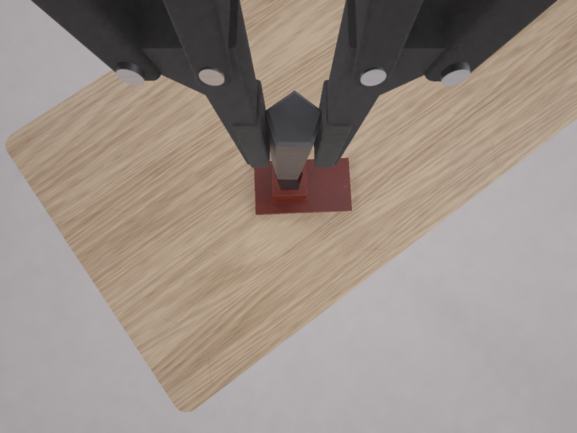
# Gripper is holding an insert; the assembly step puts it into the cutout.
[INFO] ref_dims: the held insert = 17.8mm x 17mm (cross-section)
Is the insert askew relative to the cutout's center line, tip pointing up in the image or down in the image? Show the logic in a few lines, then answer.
Tip at (287, 166)
50 mm back along its center line: (291, 139)
If it were straight, that would be at (288, 129)
The difference has a component of 9.8 px down in the image
At about 2.67 px/mm, that's 9.8 / 2.67 = 3.7 mm
Its upper end leans asin(3.7 / 50) = 4° that way, so its tip points up in the image
So: Up

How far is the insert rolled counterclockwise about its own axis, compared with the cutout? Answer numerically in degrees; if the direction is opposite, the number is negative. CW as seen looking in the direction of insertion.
-3

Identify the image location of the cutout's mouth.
(289, 178)

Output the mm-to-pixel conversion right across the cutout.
1.5

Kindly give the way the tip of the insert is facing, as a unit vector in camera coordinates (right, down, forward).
[-0.04, 0.01, 1.00]

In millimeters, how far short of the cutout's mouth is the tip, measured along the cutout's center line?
Unclear from nearly end-on: probably 23 to 42 mm. A look from the side would help.

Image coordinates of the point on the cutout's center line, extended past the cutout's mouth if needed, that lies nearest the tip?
(289, 165)

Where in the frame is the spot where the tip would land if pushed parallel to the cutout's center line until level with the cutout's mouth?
(287, 179)
